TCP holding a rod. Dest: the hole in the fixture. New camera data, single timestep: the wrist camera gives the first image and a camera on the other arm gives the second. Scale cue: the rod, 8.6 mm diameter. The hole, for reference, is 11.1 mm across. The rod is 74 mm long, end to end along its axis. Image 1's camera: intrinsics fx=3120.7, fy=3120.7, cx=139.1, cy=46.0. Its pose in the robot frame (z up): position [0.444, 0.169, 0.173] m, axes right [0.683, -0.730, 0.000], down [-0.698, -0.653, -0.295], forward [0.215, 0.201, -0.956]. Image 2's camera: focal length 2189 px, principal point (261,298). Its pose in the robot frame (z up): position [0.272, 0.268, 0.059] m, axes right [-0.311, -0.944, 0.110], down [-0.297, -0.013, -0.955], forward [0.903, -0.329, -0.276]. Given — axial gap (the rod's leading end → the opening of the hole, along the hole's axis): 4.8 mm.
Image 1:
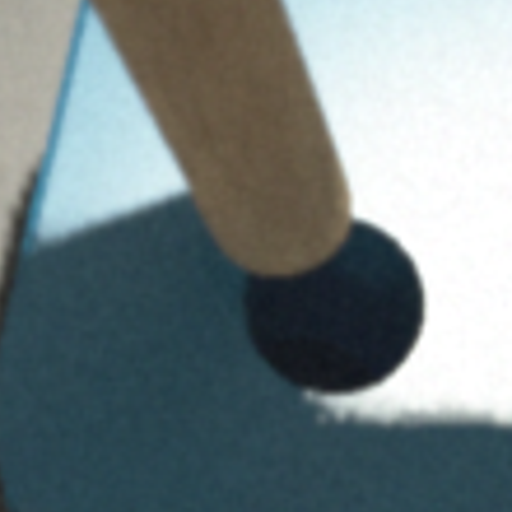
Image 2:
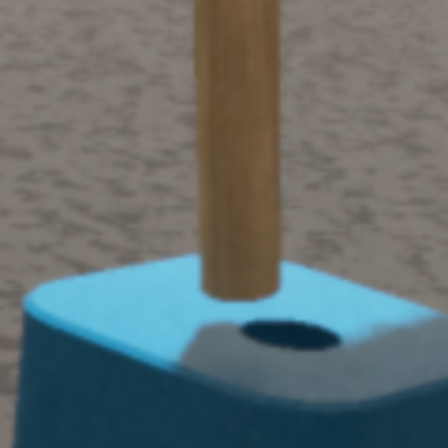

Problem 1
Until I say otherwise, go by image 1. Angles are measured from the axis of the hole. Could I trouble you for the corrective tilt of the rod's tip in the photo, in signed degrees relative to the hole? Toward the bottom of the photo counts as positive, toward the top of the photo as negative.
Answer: -2°

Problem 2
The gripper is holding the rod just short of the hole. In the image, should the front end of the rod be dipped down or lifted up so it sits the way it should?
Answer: up

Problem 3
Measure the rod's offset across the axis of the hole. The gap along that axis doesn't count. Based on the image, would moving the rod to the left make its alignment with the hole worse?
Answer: Yes

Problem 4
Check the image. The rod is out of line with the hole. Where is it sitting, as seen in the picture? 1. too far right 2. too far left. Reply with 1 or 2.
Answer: 2

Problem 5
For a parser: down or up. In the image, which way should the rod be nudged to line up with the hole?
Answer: down

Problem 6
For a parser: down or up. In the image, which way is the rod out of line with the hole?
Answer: up

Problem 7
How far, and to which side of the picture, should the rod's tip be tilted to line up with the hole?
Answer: 10° to the left

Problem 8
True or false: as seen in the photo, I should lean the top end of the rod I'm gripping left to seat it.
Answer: False

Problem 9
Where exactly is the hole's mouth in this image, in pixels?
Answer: (336,303)

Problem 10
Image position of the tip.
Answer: (280,203)

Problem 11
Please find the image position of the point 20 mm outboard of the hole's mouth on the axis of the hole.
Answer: (358,222)

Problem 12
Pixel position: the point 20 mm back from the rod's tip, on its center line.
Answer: (231,95)

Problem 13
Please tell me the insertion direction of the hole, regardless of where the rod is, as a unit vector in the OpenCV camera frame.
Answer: [0.00, 0.29, 0.96]

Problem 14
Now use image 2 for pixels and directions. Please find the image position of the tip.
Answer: (240,286)

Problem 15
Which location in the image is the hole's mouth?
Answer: (291,334)

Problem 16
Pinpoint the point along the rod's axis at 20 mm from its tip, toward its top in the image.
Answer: (237,106)

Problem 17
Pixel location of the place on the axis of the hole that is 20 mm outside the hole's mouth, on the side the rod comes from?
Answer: (313,152)

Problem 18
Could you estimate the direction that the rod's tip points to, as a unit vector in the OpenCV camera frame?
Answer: [0.01, 0.92, 0.40]

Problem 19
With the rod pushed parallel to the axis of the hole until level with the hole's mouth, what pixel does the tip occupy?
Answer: (235,330)

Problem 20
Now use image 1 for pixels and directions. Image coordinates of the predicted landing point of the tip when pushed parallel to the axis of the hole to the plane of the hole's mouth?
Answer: (276,223)

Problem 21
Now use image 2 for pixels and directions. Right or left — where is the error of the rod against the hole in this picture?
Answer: Left

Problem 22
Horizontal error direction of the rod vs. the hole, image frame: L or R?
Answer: L
